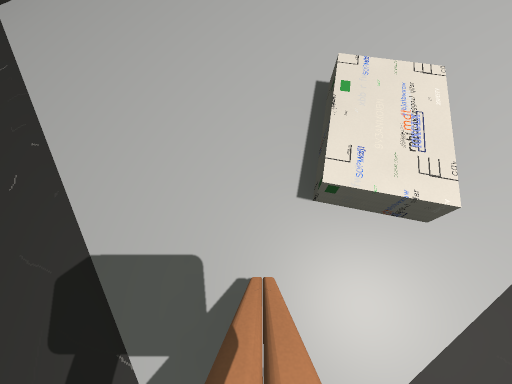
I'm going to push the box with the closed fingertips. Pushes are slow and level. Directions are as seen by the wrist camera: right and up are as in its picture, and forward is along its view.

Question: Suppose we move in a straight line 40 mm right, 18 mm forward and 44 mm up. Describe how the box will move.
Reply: It slides along with almost no turn.
